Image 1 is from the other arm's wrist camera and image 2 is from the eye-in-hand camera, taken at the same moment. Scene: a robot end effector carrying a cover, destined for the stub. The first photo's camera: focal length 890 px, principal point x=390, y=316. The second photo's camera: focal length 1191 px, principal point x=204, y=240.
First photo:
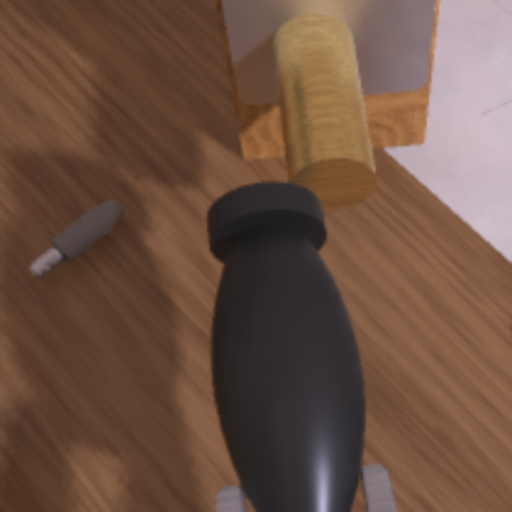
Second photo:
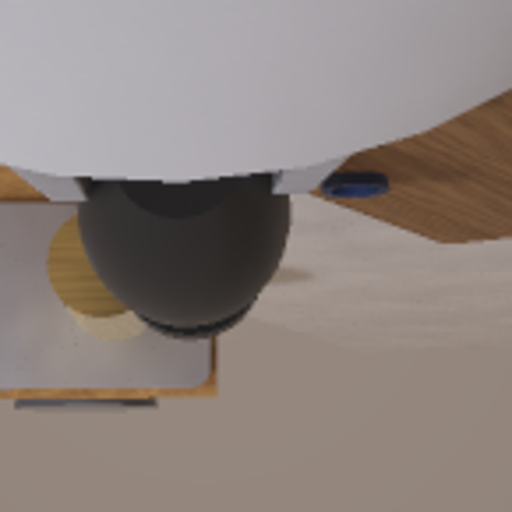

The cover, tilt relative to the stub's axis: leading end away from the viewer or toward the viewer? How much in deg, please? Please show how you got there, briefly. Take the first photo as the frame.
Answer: Leading end at x=265, y=214
50 mm back along its center line: x=289, y=390
If it were straight, that would be at x=282, y=388
The difference has a component of 2.8 px away from the viewer
At about 1.63 px/mm, that's 2.8 / 1.63 = 1.7 mm
Its tail end leans asin(1.7 / 50) = 2° that way, so its leading end points toward the viewer
=> 2° toward

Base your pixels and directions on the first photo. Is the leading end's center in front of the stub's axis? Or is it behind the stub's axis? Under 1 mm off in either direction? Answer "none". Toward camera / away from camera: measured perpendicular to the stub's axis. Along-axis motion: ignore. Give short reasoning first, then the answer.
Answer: Leading end at x=265, y=214, stub at x=333, y=185
Gap along the axis ≈ 8.8 mm
Pushed straight on, it lands at x=262, y=186
Its miss has a component of 6.6 px toward the viewer
Scale that way ≈ 2.18 px/mm
Offset = 6.6 / 2.18 = 3.0 mm
=> in front

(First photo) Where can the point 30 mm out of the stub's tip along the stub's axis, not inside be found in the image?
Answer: x=346, y=280

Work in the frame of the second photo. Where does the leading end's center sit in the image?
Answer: x=190, y=267

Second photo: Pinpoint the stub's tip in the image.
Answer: x=102, y=262

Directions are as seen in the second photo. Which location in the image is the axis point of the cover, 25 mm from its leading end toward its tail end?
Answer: x=187, y=242

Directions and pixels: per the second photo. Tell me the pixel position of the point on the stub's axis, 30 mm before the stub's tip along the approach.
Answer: x=92, y=236

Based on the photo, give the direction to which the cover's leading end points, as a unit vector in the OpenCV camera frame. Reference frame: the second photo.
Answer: [0.01, 0.21, 0.98]

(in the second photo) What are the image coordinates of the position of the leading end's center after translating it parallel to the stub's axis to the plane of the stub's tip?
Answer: x=190, y=274
